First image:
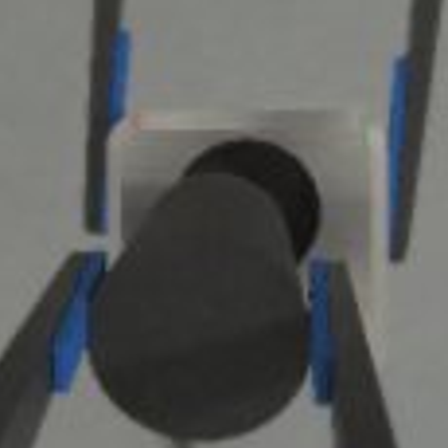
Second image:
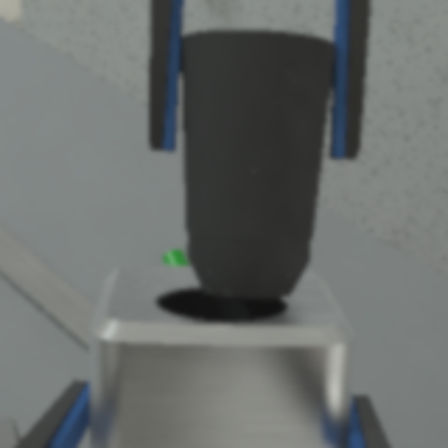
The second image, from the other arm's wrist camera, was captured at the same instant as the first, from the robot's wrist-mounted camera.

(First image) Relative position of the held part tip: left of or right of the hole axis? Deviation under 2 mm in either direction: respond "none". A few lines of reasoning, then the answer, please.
Tip at (217, 230), hole at (246, 212)
Gap along the axis ≈ 1.2 mm
Pushed straight in, it lands at (217, 229)
Its miss has a component of 29.2 px left
Scale that way ≈ 7.34 px/mm
Offset = 29.2 / 7.34 = 4.0 mm
Final answer: left
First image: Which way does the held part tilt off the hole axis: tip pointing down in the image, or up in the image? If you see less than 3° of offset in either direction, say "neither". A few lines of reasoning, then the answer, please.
Tip at (217, 230)
30 mm back along its center line: (203, 310)
If it were straight, that would be at (207, 271)
The difference has a component of 39.3 px down in the image
At about 8.52 px/mm, that's 39.3 / 8.52 = 4.6 mm
Its rear end leans asin(4.6 / 30) = 9° that way, so its tip points up in the image
Final answer: up
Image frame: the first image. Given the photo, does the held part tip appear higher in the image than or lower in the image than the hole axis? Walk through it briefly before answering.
Tip at (217, 230), hole at (246, 212)
Gap along the axis ≈ 1.2 mm
Pushed straight in, it lands at (217, 229)
Its miss has a component of 16.9 px down in the image
Scale that way ≈ 7.2 px/mm
Offset = 16.9 / 7.2 = 2.3 mm
Final answer: lower
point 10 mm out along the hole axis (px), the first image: (245, 223)
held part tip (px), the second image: (246, 292)
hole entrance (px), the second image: (221, 303)
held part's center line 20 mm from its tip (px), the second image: (252, 165)
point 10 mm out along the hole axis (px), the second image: (223, 240)
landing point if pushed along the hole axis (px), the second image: (246, 299)
